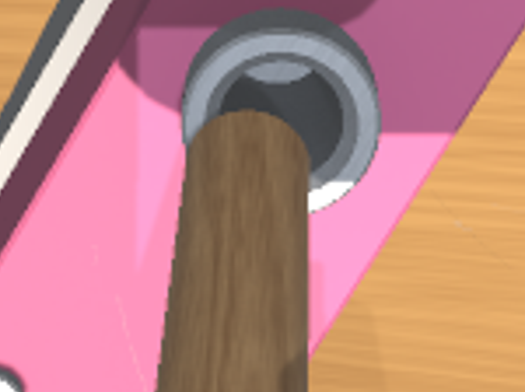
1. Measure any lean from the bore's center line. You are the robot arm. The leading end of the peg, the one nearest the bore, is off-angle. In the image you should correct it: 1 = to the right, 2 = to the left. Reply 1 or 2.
2
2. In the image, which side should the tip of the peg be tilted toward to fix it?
Left
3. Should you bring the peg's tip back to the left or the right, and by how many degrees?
The left, 2°
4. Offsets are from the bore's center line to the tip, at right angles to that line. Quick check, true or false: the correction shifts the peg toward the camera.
True
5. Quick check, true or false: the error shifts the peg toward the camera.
False
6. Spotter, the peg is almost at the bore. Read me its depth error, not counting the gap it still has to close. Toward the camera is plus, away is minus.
-2.5 mm
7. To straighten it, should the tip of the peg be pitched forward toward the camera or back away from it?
The tip should be pitched back away from the camera.
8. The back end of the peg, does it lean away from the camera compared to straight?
Yes
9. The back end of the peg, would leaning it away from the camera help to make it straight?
No
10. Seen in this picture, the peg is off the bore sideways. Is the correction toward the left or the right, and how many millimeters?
Toward the right, 2.7 mm
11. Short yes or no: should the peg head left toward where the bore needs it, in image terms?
No
